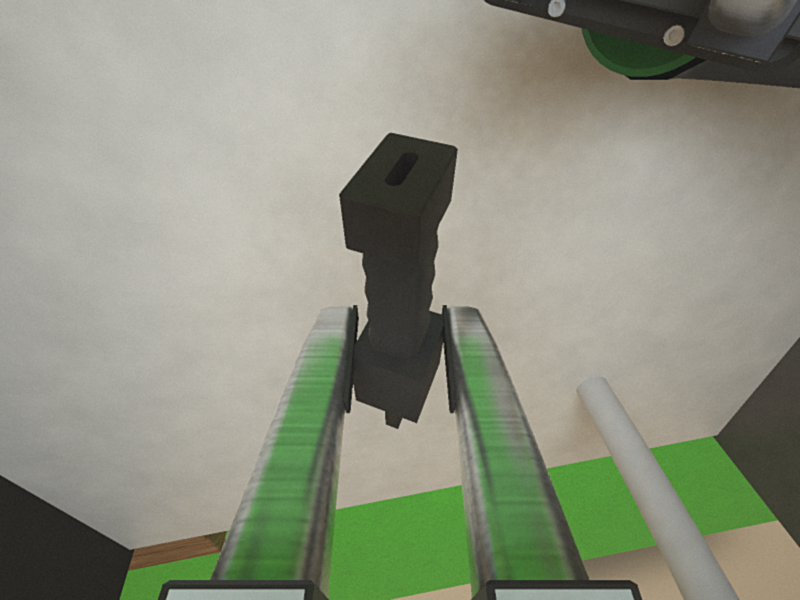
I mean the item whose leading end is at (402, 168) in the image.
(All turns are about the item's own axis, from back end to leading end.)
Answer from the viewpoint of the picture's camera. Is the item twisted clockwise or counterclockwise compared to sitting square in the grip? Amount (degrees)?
clockwise, 21 degrees
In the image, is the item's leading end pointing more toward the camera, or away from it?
toward
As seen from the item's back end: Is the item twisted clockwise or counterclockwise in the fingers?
counterclockwise
